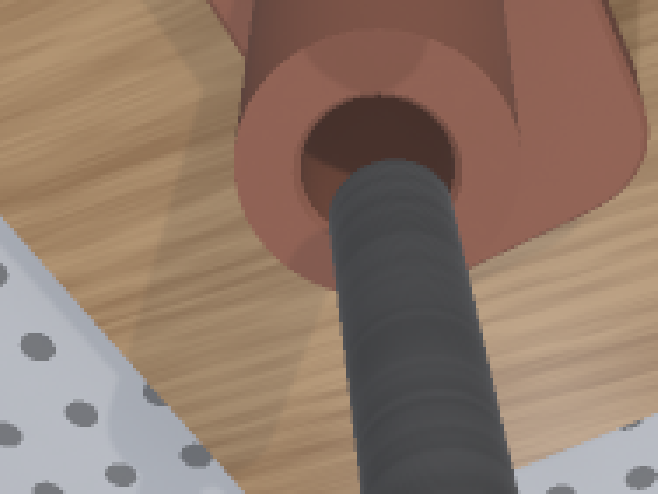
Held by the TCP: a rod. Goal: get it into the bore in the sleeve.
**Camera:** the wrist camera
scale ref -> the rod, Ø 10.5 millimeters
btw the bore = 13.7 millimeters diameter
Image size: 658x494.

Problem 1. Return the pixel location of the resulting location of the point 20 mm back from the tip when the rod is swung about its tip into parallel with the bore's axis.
(390, 363)
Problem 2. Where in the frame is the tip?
(389, 210)
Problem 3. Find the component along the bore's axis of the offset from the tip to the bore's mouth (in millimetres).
8.1 mm
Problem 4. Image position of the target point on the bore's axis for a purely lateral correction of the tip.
(377, 227)
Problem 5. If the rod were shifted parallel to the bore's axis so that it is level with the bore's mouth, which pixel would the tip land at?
(389, 158)
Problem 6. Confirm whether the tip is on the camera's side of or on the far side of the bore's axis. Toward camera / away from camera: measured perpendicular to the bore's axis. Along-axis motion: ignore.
Camera's side
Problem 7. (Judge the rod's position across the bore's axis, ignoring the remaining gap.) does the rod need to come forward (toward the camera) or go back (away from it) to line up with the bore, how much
back, 1.6 mm
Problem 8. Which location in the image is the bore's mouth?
(377, 174)
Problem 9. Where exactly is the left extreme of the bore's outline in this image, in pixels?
(300, 175)
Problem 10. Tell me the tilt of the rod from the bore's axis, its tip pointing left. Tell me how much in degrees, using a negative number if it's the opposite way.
5
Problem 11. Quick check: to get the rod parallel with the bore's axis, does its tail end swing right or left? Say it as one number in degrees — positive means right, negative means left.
-5
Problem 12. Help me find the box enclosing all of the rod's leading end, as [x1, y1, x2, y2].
[341, 165, 437, 253]
